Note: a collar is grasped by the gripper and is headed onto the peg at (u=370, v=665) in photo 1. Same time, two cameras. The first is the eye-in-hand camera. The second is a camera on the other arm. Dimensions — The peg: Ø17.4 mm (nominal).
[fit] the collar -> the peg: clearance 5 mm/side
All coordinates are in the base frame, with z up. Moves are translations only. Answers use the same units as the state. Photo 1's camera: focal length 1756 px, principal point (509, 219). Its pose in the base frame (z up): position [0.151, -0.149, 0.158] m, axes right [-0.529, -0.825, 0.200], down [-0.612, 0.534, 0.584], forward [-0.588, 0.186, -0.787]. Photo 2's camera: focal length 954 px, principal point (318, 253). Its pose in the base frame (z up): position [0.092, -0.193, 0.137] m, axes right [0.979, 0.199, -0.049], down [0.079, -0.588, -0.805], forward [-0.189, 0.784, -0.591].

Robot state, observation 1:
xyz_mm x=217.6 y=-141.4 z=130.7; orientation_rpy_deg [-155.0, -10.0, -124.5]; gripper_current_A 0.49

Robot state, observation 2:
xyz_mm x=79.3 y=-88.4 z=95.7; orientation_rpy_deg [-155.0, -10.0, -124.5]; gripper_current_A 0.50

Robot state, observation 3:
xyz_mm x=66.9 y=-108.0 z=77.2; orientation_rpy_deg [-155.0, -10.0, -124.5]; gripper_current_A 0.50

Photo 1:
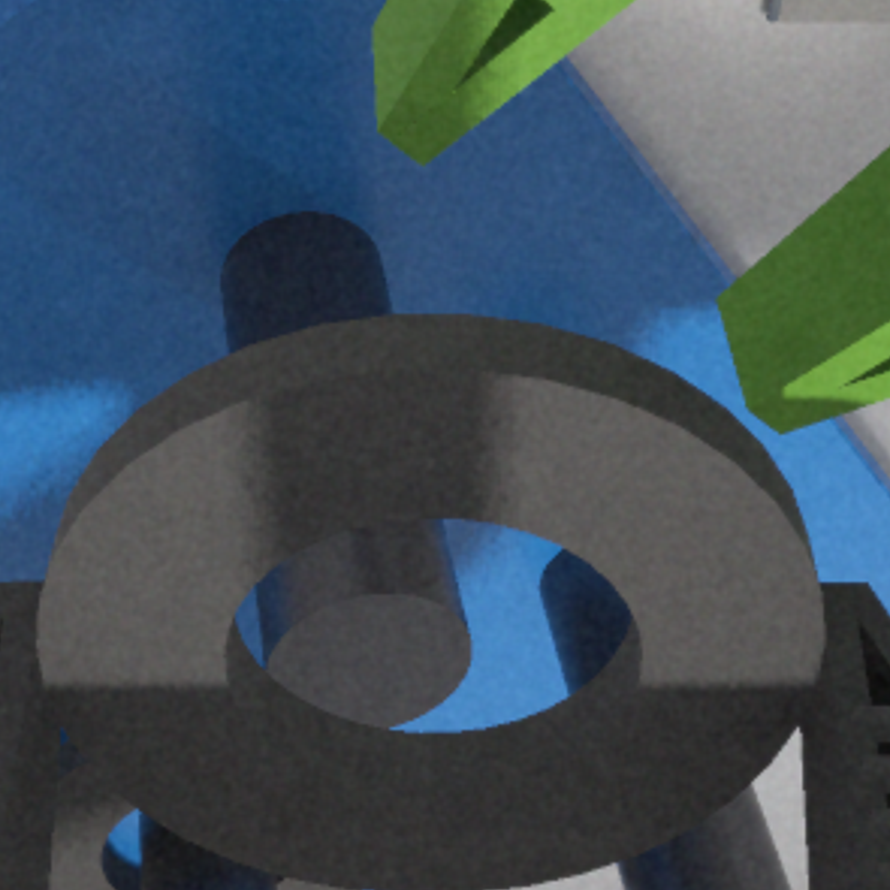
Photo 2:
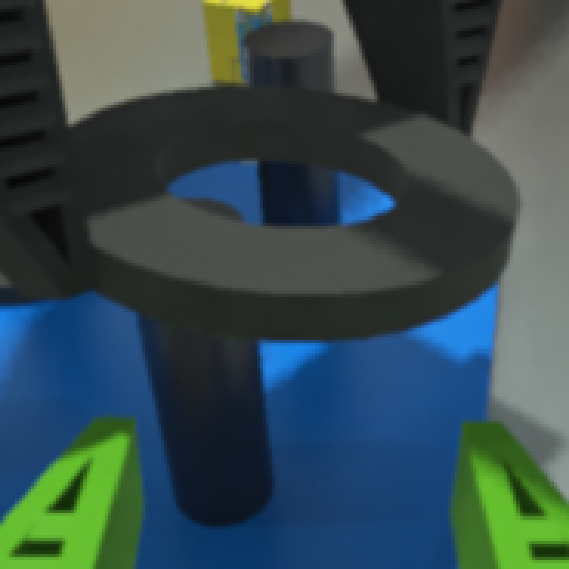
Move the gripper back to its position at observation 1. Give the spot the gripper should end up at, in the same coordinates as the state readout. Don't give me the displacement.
x=217.6 y=-141.4 z=130.7

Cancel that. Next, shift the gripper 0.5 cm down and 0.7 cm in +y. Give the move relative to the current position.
x=0.0 y=7.0 z=-5.0

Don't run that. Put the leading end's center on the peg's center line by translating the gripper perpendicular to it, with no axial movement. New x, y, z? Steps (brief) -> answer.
Now at x=66.9 y=-108.0 z=77.2
Move by x=-18.8 y=16.1 z=0.0
x: 66.9 - 18.8 = 48.1
y: -108.0 + 16.1 = -91.9
z: 77.2 + 0.0 = 77.2
Answer: x=48.1 y=-91.9 z=77.2
